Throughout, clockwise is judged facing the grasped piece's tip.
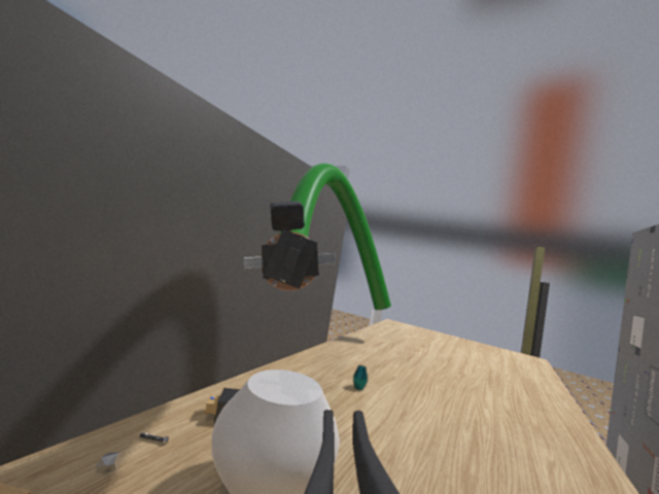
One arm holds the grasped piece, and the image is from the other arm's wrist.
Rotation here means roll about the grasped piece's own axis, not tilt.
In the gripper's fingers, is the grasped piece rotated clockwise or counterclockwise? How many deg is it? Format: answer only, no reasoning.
clockwise, 24°
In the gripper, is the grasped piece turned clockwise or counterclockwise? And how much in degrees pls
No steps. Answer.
clockwise, 24°
